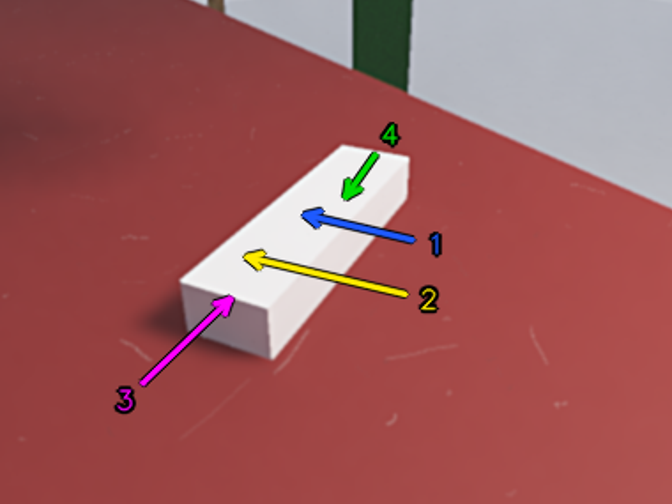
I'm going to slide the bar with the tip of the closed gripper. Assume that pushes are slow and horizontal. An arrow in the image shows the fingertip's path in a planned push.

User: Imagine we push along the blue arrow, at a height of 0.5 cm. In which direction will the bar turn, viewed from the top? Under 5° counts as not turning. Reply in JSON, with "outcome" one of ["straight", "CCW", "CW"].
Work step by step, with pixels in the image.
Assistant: The push goes from (412, 239) to (305, 215).
In the image, it goes mostly left.
The center of mass is at (314, 231). Projected to the push's height, it's at (314, 241).
The push's line passes above the center of mass.
Pushing left, above the center of mass, turns it counterclockwise.
Answer: {"outcome": "CCW"}
